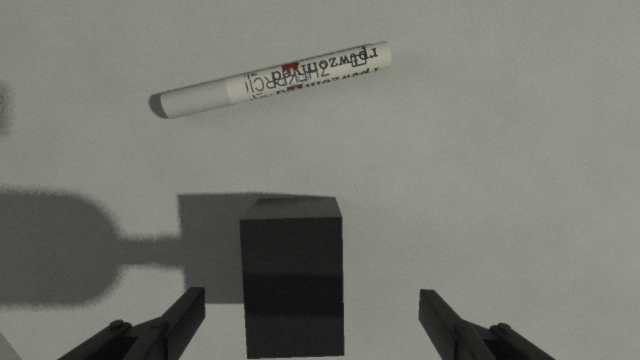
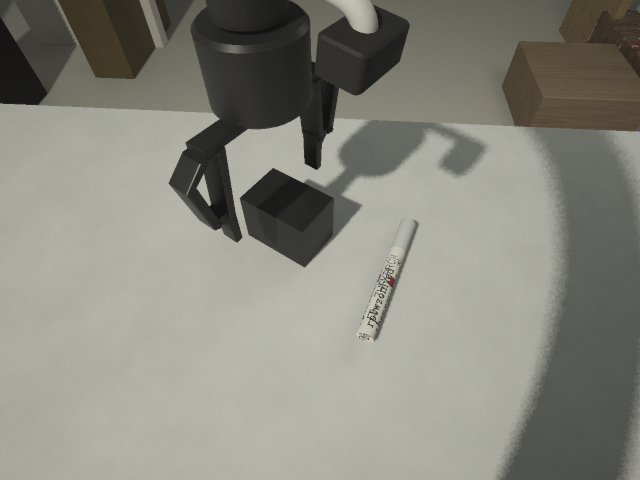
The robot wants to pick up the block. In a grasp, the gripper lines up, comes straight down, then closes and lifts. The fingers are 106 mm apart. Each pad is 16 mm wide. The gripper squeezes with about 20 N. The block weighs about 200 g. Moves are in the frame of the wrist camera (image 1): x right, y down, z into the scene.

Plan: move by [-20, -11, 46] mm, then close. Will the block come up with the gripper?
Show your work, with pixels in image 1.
Open fingertips: [199, 257] and [365, 259]
Their height above the table: 16 mm
Way in: clear.
The fingers overlap it by 42 mm from their tips.
Width at the pads: 51 mm
Once gripped, the pads press on it head-on.
Weight: about 200 g
Center of mass: [296, 267], 2 mm horizontally from the middle of where it's gripped
The pads can hold that.
Answer: Yes.

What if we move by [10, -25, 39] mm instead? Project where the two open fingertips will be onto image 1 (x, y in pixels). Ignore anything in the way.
[243, 237] and [415, 239]

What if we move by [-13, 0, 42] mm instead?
[207, 277] and [377, 278]

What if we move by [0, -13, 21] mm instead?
[218, 264] and [407, 266]

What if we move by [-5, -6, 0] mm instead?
[195, 290] and [409, 293]

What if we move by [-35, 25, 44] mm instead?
[174, 316] and [343, 317]

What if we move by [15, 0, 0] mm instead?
[236, 302] and [449, 304]

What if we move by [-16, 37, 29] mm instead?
[195, 347] and [377, 348]
